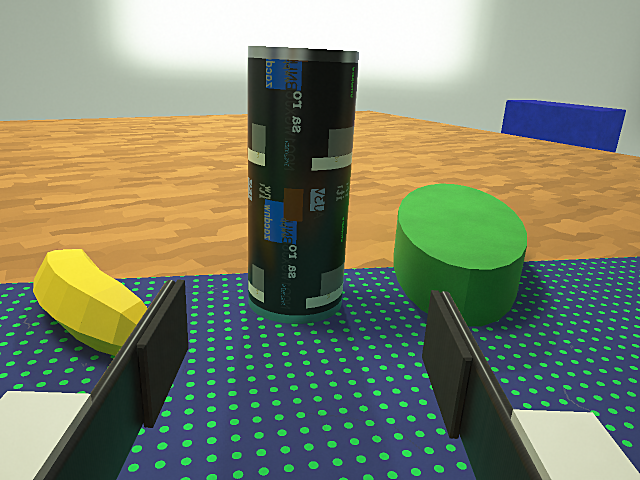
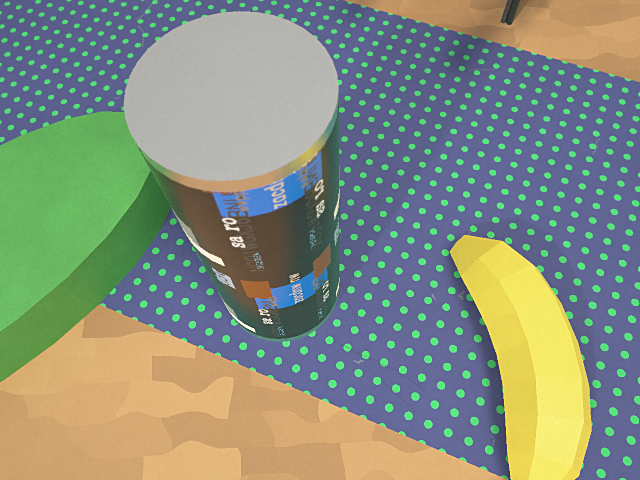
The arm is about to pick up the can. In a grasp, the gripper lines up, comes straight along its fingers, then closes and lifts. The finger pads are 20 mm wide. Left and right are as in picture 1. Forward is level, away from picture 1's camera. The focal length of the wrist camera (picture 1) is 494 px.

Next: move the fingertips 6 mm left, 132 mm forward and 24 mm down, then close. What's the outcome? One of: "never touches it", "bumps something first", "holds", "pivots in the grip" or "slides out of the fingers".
holds

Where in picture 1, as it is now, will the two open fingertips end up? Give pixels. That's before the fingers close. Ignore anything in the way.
[240, 231] and [358, 237]

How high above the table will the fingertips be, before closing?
43 mm

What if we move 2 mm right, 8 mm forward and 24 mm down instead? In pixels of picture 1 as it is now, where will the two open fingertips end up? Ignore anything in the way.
[203, 374] and [415, 382]

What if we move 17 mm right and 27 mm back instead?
[234, 380] and [529, 391]

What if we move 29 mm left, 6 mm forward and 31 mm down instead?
[97, 395] and [310, 403]

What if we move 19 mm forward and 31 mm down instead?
[206, 371] and [402, 379]
